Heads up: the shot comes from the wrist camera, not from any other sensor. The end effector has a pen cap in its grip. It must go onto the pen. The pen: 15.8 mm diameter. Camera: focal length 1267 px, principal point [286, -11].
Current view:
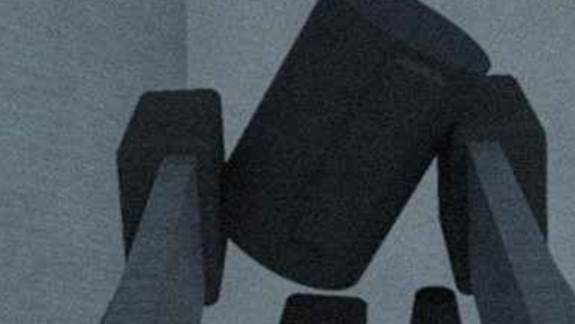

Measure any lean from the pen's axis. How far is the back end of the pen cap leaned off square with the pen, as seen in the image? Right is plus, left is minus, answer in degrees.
30.7°
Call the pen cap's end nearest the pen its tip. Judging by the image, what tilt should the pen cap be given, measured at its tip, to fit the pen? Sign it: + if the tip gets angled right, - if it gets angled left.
30.7°
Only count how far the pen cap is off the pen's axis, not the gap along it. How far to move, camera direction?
0.9 mm toward the camera.
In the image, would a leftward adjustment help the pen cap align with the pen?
No
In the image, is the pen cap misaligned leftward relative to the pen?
Yes
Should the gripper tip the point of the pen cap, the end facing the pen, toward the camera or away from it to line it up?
Toward the camera
